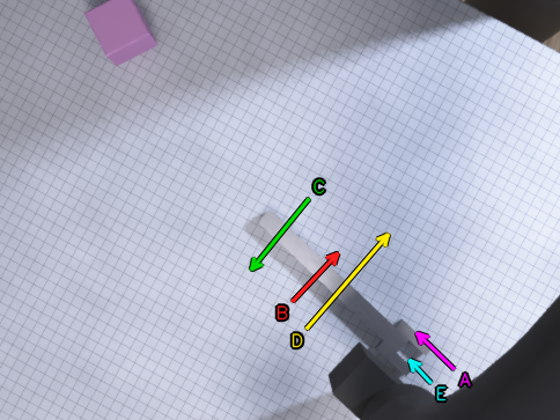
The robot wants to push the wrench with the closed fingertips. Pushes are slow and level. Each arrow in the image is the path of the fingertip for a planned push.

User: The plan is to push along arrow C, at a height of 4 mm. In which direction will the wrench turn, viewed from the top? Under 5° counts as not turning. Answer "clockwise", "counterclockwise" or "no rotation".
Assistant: counterclockwise
